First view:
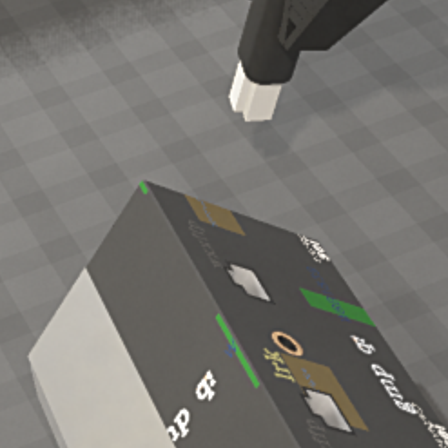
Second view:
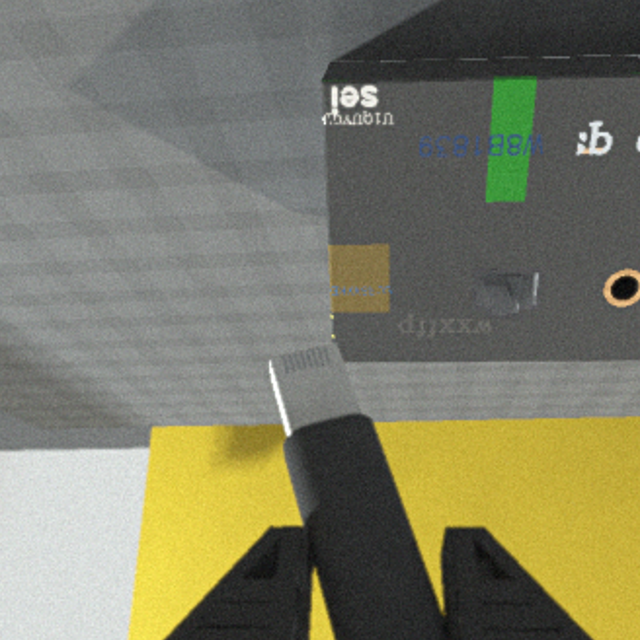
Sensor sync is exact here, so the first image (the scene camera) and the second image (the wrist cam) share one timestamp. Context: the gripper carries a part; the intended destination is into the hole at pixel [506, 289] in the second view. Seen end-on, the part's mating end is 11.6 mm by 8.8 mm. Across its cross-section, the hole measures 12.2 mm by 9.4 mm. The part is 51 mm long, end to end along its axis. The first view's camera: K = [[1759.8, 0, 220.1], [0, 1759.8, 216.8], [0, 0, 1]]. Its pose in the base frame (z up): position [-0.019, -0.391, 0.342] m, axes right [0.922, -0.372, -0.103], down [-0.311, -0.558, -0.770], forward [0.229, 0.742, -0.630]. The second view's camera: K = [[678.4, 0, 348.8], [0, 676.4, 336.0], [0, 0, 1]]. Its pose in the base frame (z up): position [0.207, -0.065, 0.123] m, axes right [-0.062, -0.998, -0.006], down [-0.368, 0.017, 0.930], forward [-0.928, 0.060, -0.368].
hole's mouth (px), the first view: (249, 282)
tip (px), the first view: (252, 103)
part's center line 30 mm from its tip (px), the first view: (277, 21)
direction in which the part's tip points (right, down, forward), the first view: [-0.19, 0.60, 0.78]
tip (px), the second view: (303, 359)
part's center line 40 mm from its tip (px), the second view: (377, 592)
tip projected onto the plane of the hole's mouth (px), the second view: (315, 291)
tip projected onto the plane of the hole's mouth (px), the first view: (194, 191)
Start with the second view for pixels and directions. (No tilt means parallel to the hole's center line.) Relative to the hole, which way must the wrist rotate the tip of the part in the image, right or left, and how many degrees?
Right, 14 degrees
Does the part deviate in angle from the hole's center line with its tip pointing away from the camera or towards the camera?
towards
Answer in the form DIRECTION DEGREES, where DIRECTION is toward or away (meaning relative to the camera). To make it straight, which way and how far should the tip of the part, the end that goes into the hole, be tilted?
away 31
